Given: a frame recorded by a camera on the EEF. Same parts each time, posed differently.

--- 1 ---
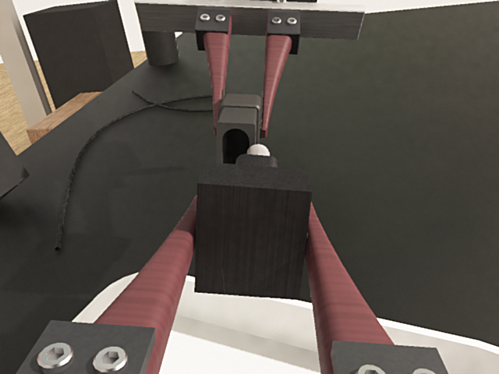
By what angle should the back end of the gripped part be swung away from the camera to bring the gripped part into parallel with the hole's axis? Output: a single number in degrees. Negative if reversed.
5
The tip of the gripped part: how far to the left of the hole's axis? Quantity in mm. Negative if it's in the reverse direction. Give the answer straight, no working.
-8.9

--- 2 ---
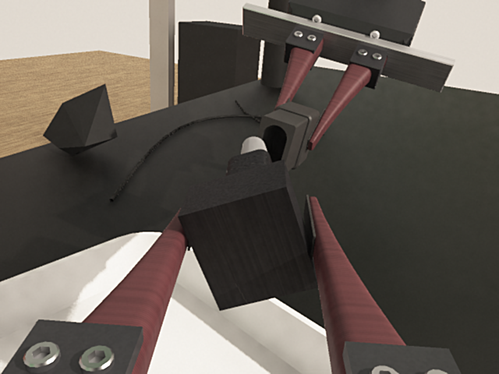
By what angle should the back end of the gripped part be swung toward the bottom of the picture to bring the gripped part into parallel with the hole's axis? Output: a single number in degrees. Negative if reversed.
-8
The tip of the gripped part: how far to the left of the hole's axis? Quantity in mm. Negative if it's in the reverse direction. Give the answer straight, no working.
0.5

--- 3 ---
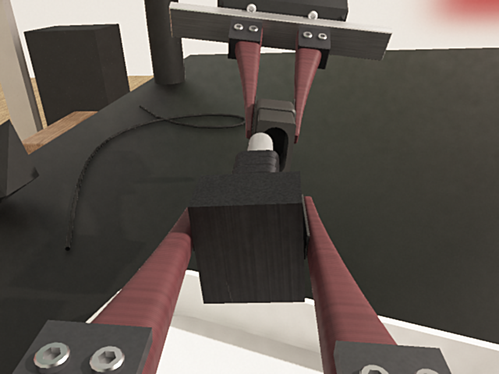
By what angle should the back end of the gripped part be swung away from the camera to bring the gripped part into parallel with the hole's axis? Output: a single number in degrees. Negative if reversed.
-7
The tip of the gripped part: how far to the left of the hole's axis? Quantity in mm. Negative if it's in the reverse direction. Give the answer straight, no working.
4.6
